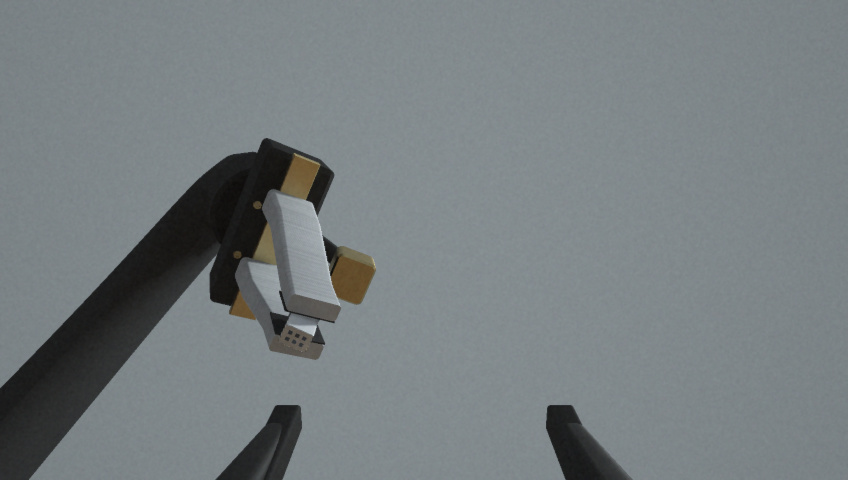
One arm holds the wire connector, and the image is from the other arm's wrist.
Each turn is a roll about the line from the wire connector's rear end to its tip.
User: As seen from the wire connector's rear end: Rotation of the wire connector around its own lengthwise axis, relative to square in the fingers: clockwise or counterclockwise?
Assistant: counterclockwise
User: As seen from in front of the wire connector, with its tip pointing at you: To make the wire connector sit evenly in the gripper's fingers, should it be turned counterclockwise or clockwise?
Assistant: counterclockwise
